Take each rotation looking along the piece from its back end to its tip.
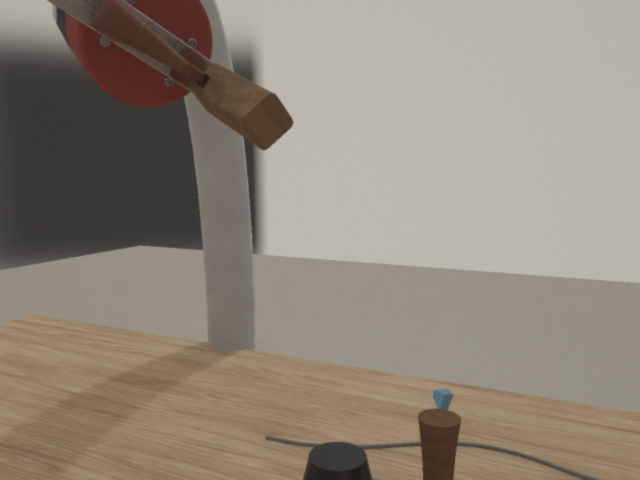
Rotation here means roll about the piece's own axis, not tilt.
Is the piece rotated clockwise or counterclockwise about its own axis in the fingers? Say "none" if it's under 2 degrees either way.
Counterclockwise

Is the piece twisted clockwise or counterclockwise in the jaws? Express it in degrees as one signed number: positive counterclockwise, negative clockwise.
+19
